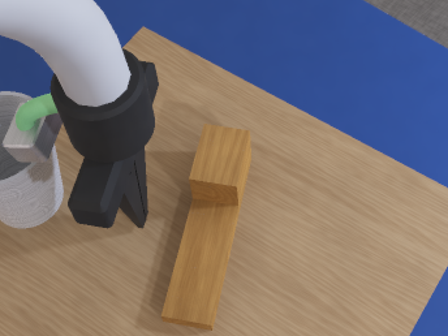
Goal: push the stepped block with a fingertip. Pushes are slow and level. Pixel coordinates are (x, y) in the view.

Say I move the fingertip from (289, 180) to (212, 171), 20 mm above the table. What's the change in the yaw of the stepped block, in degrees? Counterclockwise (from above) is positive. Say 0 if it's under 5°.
18
